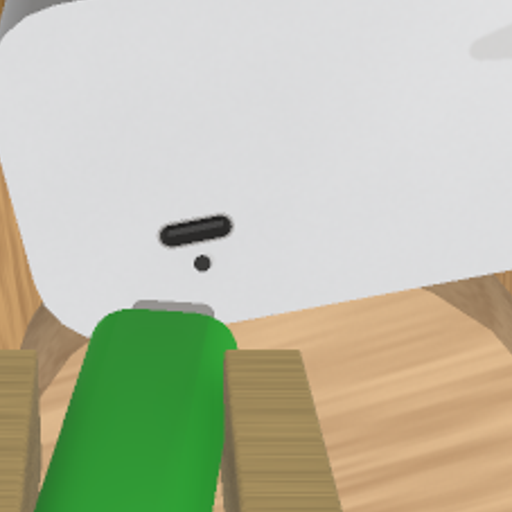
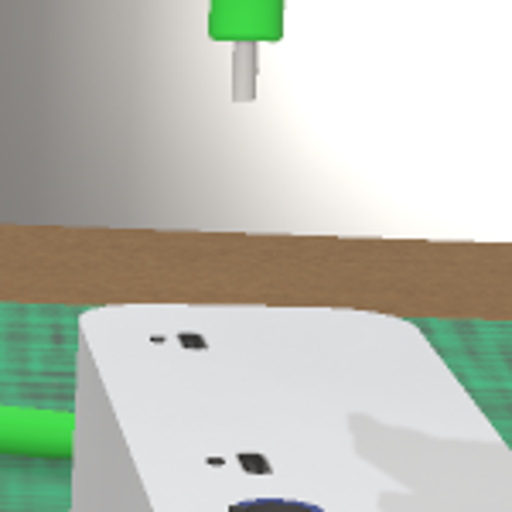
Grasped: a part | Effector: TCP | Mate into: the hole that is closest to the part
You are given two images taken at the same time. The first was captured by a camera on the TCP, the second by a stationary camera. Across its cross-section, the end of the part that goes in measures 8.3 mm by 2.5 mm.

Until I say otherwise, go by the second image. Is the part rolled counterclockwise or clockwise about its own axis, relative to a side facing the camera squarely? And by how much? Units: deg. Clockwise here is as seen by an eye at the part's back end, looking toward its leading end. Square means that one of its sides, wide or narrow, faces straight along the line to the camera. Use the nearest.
4° clockwise

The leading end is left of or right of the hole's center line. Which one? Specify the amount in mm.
4.6 mm right

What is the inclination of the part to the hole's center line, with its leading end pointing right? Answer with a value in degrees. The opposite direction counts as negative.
1

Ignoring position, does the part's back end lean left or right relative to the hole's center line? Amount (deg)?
1° left

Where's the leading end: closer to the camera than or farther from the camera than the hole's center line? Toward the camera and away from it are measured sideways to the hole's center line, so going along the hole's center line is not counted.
farther

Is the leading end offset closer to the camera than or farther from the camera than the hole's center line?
farther

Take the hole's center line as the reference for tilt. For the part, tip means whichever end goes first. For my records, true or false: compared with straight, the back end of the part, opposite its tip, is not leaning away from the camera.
False

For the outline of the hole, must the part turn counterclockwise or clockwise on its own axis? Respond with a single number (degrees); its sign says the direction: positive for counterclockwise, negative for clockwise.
12
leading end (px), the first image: [173, 311]
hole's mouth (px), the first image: [195, 231]
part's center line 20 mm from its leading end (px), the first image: [146, 419]
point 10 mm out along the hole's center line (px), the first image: [198, 268]
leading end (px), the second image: [243, 100]
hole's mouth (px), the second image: [192, 341]
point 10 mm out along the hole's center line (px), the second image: [196, 260]
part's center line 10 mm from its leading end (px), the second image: [246, 15]
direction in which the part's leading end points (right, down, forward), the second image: [-0.03, 0.99, 0.16]
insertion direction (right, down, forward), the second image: [-0.04, 0.95, 0.30]
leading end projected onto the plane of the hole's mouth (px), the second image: [230, 338]
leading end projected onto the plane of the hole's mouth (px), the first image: [168, 196]
